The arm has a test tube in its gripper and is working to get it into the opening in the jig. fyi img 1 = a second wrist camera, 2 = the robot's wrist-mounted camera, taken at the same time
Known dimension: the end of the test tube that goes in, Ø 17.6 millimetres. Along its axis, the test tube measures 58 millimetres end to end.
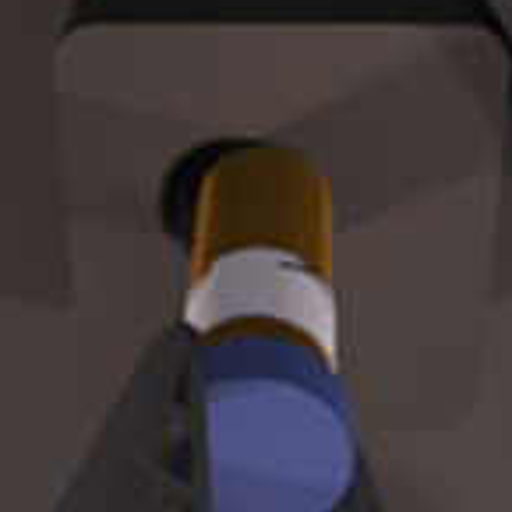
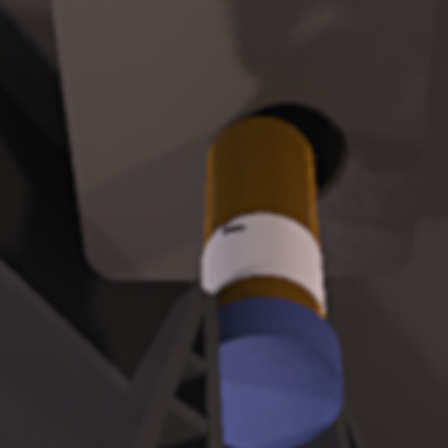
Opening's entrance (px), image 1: (232, 205)
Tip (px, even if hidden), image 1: (265, 201)
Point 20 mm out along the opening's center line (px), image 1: (226, 281)
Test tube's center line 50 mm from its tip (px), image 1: (255, 417)
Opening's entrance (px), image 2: (286, 156)
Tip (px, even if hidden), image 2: (259, 161)
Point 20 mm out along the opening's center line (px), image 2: (289, 225)
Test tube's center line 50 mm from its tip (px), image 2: (263, 356)
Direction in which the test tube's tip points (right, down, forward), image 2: [-0.01, -0.69, 0.72]
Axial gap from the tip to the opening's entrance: 0.1 mm
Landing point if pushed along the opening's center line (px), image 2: (259, 160)
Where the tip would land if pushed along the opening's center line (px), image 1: (265, 201)

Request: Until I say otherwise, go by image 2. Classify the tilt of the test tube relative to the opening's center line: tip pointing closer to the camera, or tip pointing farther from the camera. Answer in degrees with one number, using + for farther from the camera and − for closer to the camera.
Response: 0

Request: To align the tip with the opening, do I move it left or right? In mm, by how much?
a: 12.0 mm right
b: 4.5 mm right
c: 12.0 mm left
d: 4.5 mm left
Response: b

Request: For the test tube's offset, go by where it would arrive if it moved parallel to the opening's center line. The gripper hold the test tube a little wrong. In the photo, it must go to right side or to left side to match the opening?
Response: Right side

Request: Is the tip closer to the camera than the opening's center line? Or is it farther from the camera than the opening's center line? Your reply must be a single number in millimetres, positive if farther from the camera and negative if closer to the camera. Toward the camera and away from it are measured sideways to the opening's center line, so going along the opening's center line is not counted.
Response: 0.6

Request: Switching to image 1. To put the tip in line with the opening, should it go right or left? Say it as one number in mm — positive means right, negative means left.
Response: -4.4

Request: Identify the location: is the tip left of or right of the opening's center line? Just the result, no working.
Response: Right
